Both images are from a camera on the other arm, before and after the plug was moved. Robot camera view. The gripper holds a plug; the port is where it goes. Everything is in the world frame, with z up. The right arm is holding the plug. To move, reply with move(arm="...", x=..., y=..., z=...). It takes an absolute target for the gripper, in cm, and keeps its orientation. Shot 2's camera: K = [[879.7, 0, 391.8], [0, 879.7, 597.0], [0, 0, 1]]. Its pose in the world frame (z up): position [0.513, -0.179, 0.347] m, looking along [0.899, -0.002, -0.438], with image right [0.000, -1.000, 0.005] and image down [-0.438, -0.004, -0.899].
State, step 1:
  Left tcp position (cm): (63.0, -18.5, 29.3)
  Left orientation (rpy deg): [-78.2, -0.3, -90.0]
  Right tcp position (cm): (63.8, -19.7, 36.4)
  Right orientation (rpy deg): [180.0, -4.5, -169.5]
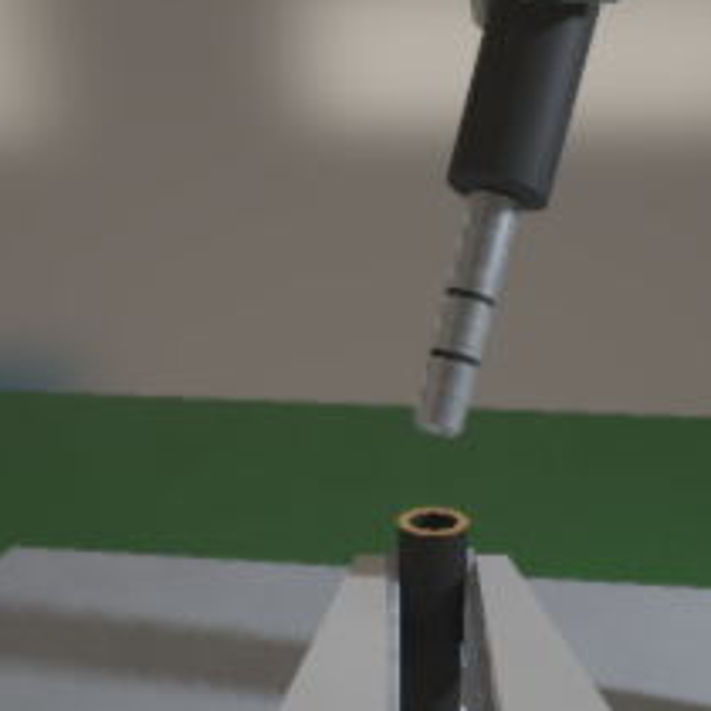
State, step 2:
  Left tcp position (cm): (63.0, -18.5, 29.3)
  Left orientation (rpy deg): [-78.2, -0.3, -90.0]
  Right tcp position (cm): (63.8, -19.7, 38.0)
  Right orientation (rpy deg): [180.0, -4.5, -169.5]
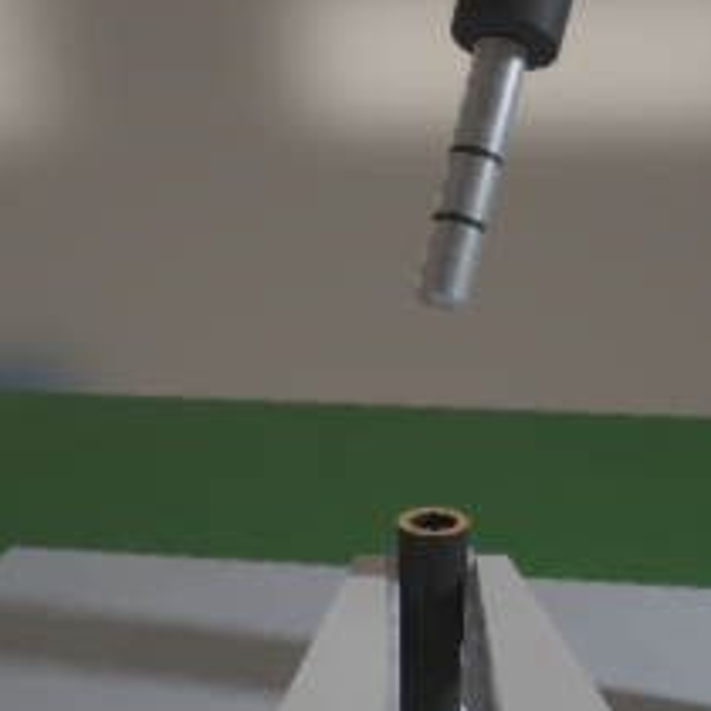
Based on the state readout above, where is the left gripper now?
(63.0, -18.5, 29.3)

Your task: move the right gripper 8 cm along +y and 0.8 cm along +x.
move(arm="right", x=64.6, y=-11.7, z=38.0)
